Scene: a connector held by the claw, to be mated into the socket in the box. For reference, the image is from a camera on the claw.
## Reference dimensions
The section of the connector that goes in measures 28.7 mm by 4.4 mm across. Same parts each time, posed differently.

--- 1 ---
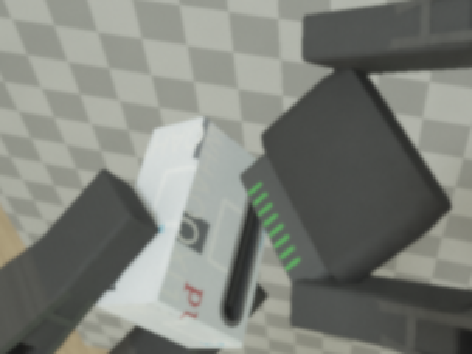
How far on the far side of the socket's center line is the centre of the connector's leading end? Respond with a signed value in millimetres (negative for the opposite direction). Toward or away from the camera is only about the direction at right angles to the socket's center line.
-6.8

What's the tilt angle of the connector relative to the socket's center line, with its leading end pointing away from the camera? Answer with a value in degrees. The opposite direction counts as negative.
-7

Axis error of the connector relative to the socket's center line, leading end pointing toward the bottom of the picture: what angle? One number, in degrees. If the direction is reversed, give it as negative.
+29
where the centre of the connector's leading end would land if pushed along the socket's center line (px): [221, 238]
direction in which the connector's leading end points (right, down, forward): [-0.72, 0.59, 0.37]
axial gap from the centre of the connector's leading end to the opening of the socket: 12.9 mm

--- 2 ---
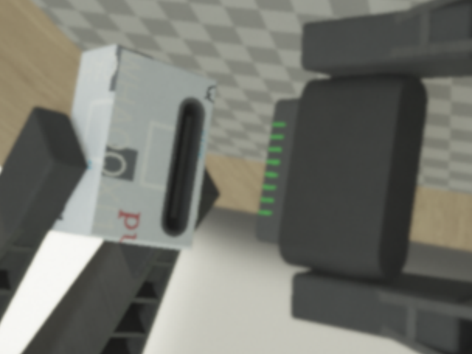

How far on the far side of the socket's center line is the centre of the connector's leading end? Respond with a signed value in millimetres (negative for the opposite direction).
+2.5

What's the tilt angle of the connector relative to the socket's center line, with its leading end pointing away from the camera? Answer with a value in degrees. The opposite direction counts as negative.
-2

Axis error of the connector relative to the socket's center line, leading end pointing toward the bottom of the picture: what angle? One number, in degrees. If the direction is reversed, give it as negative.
-1
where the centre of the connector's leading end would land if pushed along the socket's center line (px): [192, 169]
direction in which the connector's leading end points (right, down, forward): [-0.73, -0.05, 0.68]
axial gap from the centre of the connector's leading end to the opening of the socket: 26.7 mm

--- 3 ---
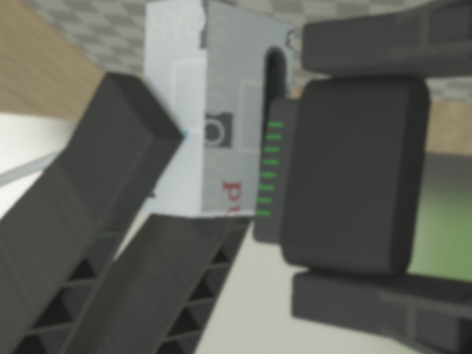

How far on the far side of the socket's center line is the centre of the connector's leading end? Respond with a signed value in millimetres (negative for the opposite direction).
-4.7

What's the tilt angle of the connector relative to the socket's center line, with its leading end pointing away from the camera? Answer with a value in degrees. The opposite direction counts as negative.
0

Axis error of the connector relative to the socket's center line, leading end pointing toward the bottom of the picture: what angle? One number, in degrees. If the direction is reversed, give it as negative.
0
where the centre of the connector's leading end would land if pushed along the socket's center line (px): [257, 169]
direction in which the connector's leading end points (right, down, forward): [-0.80, -0.05, 0.60]
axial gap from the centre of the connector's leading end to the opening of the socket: 2.7 mm
